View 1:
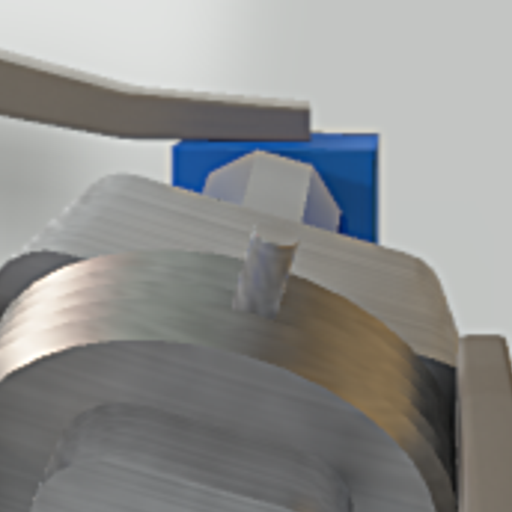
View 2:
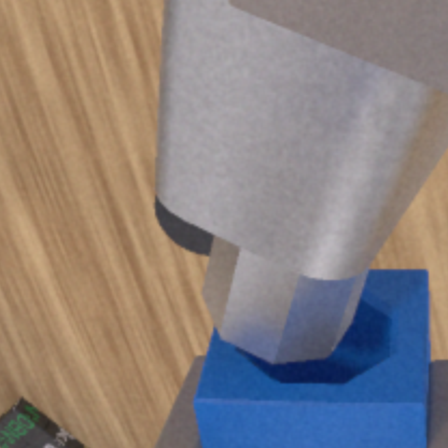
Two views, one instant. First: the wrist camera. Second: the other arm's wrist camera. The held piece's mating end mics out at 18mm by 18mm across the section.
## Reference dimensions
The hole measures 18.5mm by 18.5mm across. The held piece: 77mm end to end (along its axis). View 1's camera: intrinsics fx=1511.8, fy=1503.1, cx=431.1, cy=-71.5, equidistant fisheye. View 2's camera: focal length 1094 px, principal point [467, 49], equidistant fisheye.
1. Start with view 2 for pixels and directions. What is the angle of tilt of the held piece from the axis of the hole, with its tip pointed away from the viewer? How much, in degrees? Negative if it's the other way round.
4
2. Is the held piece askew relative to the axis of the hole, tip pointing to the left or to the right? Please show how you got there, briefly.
Tip at [275, 313]
30 mm back along its center line: [331, 117]
If it were straight, that would be at [252, 104]
The difference has a component of 76.9 px to the right
At about 8.83 px/mm, that's 76.9 / 8.83 = 8.7 mm
Its back end leans asin(8.7 / 30) = 17° that way, so its tip points to the left
Answer: left
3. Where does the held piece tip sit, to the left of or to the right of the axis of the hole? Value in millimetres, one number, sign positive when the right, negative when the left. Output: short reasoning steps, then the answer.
Tip at [275, 313], hole at [318, 330]
Gap along the axis ≈ 2.9 mm
Pushed straight in, it lands at [277, 331]
Its miss has a component of 40.8 px to the left
Scale that way ≈ 7.77 px/mm
Offset = 40.8 / 7.77 = 5.3 mm
Answer: -5.3
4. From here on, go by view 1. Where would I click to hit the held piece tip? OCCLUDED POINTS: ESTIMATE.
[268, 213]
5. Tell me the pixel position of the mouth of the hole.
[272, 249]
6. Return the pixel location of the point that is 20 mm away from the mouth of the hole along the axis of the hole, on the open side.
[258, 273]
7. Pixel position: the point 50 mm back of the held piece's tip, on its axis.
[220, 412]
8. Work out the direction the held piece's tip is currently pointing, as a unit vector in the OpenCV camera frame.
[0.00, -0.24, 0.97]
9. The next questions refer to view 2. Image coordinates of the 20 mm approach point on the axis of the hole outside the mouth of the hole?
[306, 199]
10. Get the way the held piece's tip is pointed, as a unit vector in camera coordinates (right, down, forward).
[-0.30, 0.86, 0.41]
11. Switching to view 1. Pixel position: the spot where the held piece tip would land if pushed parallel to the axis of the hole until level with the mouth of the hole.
[270, 210]
